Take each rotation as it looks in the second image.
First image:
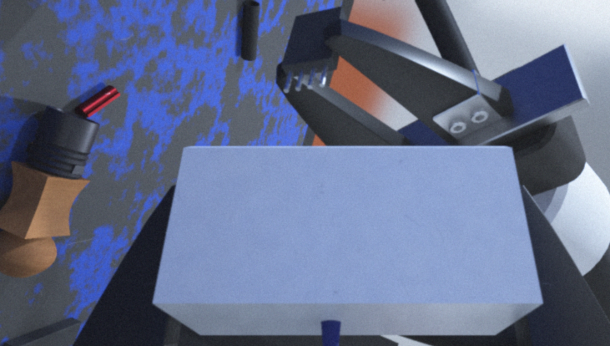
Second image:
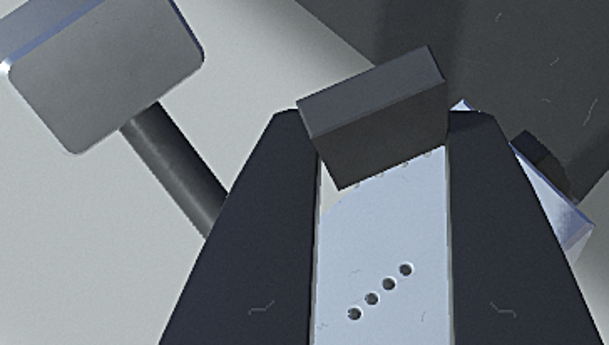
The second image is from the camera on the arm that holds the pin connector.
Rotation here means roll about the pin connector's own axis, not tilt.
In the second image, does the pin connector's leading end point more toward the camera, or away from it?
Away

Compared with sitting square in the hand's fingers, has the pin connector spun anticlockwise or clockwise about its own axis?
Anticlockwise

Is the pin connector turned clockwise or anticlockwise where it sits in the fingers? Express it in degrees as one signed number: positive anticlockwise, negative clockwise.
24
